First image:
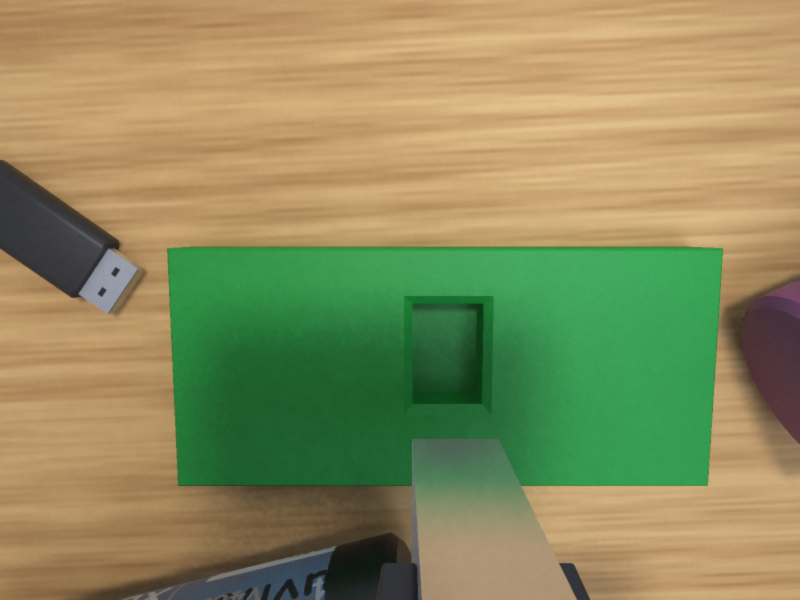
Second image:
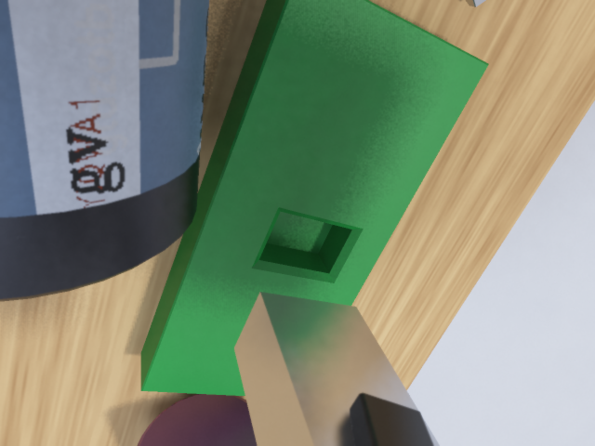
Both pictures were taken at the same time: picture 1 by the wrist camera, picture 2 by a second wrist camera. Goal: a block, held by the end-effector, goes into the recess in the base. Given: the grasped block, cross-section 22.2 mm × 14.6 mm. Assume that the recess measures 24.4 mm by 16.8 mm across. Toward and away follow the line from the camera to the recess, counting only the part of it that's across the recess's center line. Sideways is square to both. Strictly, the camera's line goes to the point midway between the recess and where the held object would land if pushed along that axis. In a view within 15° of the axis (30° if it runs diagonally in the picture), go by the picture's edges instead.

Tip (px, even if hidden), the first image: [453, 498]
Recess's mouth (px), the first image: [448, 356]
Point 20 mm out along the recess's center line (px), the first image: [456, 377]
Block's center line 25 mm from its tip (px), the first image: [471, 585]
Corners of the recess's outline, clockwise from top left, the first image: [412, 304], [484, 304], [483, 406], [412, 406]
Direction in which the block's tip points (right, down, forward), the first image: [0.00, -0.11, 0.99]
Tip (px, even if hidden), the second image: [295, 323]
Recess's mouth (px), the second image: [308, 248]
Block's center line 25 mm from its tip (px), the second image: [338, 429]
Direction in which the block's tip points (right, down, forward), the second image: [-0.29, -0.51, 0.81]
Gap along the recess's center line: 37.4 mm
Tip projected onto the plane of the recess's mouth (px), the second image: [257, 230]
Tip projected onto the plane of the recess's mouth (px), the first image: [439, 426]
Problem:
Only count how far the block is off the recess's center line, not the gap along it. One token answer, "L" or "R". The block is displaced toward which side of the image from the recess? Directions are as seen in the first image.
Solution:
L
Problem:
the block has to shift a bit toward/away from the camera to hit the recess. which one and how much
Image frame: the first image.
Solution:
toward, 16.0 mm
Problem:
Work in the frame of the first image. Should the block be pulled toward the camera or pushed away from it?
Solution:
pulled
